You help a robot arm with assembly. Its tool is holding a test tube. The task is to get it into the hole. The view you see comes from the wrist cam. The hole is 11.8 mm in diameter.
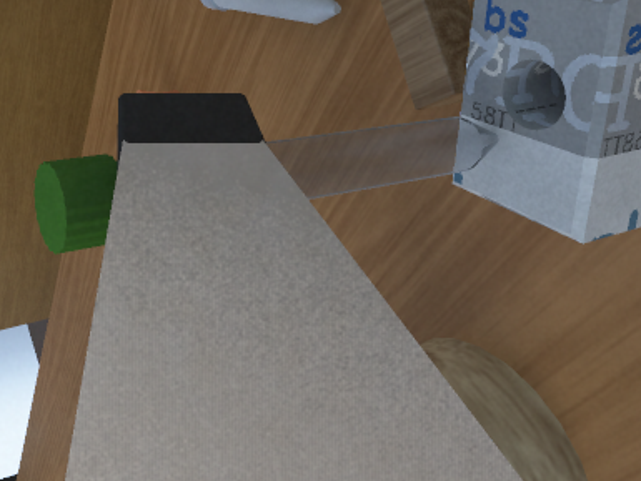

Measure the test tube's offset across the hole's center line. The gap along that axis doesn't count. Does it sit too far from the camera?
Yes.
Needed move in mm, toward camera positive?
9.8 mm
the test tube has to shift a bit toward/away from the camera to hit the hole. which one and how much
toward, 9.8 mm
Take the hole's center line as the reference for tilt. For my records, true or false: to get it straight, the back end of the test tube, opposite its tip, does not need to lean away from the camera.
False
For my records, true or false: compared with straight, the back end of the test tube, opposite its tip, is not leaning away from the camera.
True
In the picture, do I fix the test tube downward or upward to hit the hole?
Fix it upward in the picture.
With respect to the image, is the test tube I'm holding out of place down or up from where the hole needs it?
down
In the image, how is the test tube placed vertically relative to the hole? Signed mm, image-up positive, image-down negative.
-6.1 mm
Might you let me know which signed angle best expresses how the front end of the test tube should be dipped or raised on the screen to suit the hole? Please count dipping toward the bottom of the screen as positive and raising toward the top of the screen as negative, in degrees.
-1.9°
